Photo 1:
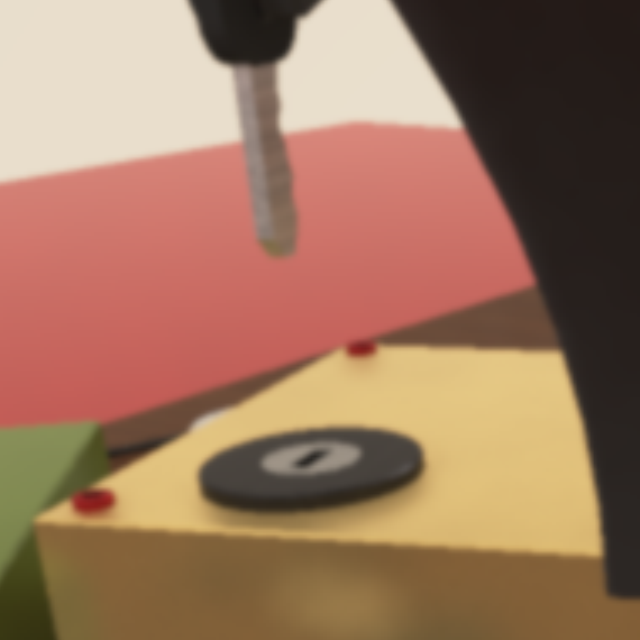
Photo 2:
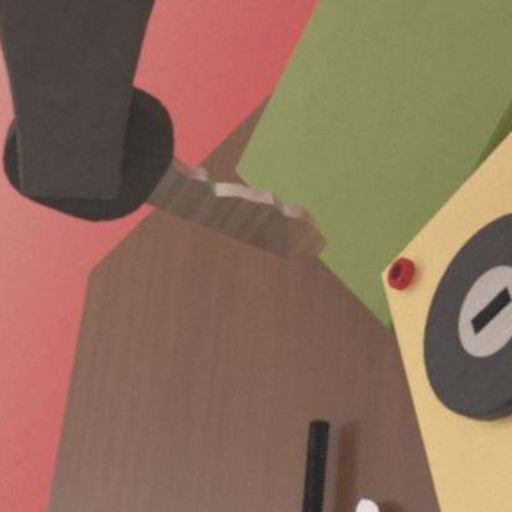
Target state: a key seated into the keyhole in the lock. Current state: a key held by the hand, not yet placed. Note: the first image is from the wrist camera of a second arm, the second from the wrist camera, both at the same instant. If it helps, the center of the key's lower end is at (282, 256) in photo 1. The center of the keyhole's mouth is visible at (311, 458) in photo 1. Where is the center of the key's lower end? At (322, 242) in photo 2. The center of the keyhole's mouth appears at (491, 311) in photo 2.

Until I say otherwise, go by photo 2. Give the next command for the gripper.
It's lined up and straight, so slide it straight in.
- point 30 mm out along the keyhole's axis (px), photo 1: (282, 247)
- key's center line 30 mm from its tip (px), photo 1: (249, 23)
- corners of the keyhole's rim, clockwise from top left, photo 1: (287, 467), (315, 449), (335, 450), (308, 468)
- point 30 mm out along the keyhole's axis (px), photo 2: (315, 239)
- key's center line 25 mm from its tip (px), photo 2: (156, 175)
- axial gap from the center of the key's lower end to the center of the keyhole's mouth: 28.8 mm
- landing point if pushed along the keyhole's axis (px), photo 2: (490, 311)
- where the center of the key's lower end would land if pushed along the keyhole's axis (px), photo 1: (310, 458)
